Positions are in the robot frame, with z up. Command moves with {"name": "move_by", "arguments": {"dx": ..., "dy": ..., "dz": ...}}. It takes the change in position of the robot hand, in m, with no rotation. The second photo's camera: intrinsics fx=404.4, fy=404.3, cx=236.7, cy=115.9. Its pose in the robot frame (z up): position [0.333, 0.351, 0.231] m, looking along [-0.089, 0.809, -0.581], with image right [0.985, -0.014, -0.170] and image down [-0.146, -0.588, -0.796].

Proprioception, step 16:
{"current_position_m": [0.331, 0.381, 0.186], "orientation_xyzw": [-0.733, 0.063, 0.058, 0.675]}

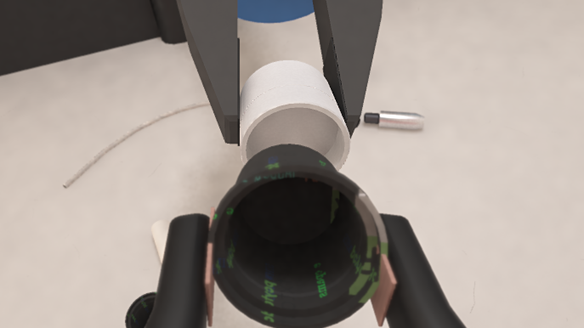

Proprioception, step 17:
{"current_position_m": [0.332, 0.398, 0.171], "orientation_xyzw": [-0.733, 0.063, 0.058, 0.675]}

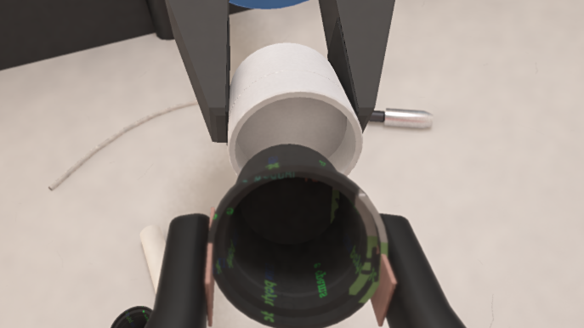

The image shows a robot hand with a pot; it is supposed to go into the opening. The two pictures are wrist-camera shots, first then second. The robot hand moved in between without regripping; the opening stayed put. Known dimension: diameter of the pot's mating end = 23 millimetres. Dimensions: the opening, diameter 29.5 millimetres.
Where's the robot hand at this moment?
[0.332, 0.398, 0.171]
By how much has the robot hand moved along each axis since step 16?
[0.001, 0.017, -0.015]
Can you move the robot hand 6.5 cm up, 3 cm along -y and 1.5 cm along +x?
{"name": "move_by", "arguments": {"dx": 0.015, "dy": -0.030, "dz": 0.065}}
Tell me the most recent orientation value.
[-0.733, 0.063, 0.058, 0.675]
